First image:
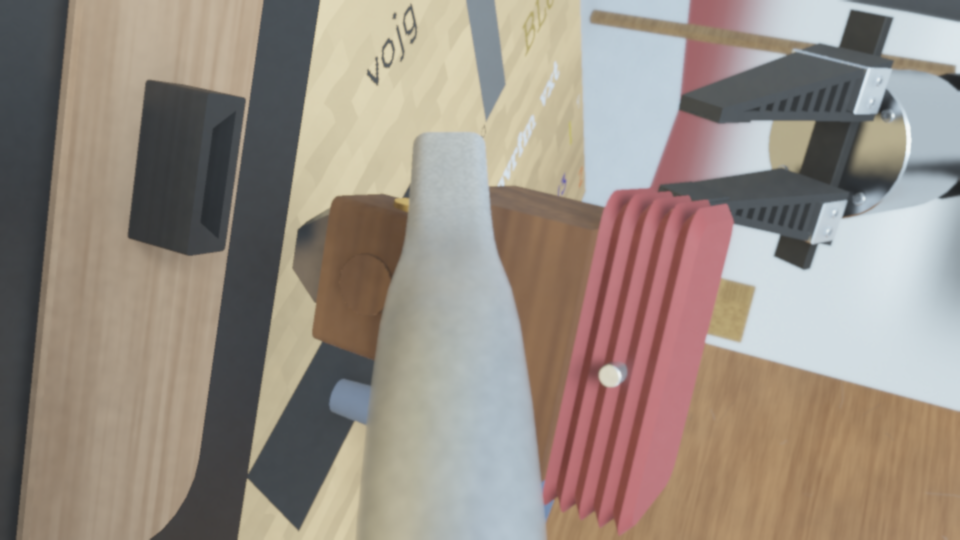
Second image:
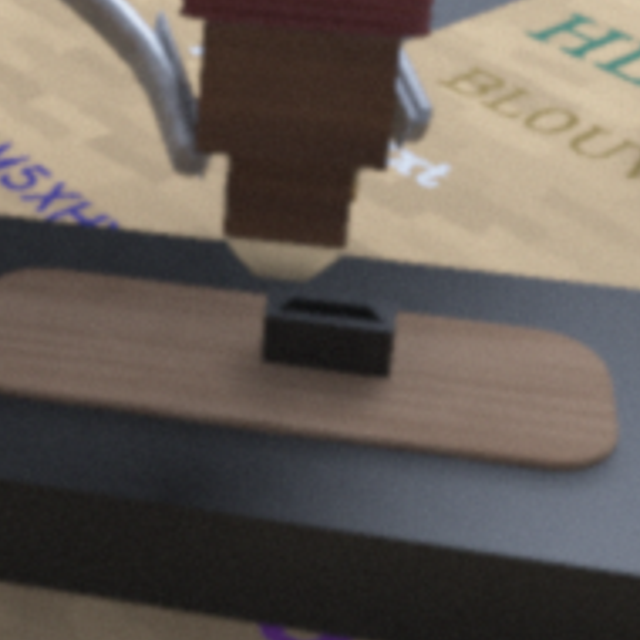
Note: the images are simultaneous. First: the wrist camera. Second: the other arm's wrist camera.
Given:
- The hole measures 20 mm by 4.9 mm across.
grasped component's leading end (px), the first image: (298, 248)
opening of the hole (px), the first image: (217, 175)
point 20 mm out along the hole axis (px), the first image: (332, 205)
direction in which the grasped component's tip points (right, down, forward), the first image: [-0.87, -0.25, 0.42]
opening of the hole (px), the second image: (330, 309)
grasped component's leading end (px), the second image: (281, 276)
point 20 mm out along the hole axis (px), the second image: (339, 218)
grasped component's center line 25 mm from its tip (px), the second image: (292, 148)
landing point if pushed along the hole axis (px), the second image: (277, 326)
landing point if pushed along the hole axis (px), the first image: (239, 232)
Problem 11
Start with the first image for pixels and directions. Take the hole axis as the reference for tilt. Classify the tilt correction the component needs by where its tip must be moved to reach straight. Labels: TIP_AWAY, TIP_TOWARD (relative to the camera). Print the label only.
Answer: TIP_TOWARD
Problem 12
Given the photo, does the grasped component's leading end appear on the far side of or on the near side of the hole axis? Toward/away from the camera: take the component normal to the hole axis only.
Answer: far side
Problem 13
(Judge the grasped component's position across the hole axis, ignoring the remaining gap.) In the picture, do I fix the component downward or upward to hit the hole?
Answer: Fix it upward in the picture.
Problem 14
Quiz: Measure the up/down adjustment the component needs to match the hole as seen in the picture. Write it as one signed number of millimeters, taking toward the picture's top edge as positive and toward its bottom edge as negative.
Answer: +8 mm
